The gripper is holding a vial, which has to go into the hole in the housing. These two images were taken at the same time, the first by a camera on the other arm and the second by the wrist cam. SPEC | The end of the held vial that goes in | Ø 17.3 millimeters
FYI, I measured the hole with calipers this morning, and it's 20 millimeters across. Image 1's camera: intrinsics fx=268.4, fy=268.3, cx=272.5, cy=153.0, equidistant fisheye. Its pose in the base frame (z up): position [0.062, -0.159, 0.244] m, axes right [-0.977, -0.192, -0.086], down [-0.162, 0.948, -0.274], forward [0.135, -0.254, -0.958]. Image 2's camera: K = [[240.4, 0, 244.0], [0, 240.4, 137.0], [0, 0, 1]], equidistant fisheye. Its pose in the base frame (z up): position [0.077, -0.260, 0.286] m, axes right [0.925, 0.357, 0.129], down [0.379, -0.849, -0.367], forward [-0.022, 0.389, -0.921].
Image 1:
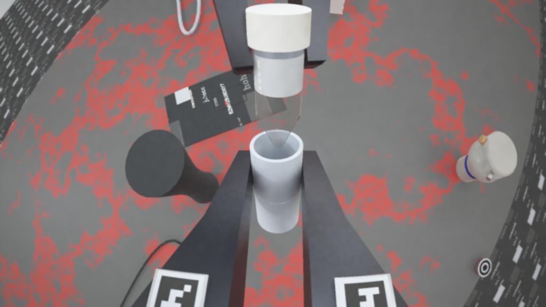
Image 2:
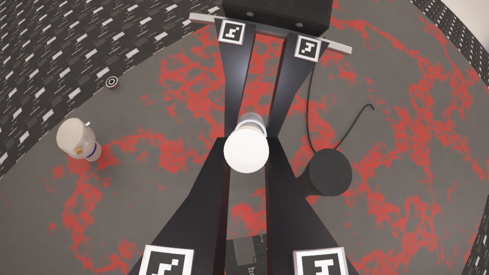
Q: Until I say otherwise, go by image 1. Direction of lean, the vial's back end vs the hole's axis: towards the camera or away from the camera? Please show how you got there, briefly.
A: If it were straight, the vial would be seen about 53° from end-on
It's seen about 51° from end-on
Its back end leans 53 - 51 = 2° towards the camera, so its tip points away from the camera
=> towards
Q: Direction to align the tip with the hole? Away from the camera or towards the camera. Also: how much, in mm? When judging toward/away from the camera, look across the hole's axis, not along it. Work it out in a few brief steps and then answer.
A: Tip at [278, 144], hole at [276, 144]
Gap along the axis ≈ 2.1 mm
Pushed straight in, it lands at [278, 148]
Its miss has a component of 3.5 px towards the camera
Scale that way ≈ 1.43 px/mm
Offset = 3.5 / 1.43 = 2.4 mm
=> away, 2.4 mm
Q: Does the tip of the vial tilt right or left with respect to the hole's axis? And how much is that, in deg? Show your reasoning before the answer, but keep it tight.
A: Tip at [278, 144]
50 mm back along its center line: [278, 25]
If it were straight, that would be at [275, 24]
The difference has a component of 2.6 px right
At about 3.07 px/mm, that's 2.6 / 3.07 = 0.8 mm
Its back end leans asin(0.8 / 50) = 1° that way, so its tip points left
=> left, 1°
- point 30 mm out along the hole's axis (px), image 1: [275, 80]
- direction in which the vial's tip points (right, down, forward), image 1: [0.01, 0.75, 0.66]
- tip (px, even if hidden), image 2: [249, 133]
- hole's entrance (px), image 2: [250, 136]
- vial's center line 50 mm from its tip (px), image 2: [246, 148]
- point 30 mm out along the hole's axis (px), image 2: [249, 146]
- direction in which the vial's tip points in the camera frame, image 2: [0.05, -0.17, 0.98]
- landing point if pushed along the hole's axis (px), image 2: [249, 132]
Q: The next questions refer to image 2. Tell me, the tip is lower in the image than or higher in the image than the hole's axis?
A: higher
